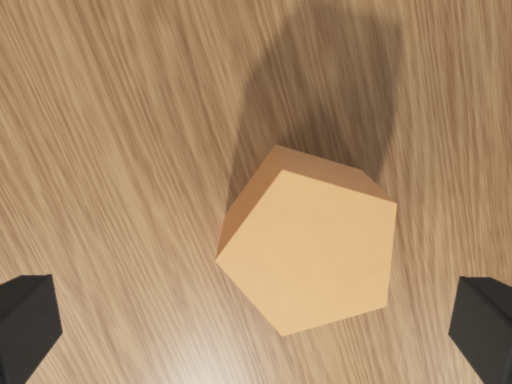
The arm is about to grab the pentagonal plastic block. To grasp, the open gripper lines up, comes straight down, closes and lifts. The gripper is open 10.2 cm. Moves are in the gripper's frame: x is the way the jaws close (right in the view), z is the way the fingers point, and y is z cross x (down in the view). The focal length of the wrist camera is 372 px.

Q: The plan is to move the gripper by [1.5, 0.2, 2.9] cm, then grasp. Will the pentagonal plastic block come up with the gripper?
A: No.

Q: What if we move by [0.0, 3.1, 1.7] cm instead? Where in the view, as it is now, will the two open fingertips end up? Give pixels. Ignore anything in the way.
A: [100, 354] and [410, 356]

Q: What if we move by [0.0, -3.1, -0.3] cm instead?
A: [28, 194] and [483, 196]

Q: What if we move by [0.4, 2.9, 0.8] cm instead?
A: [101, 368] and [436, 370]
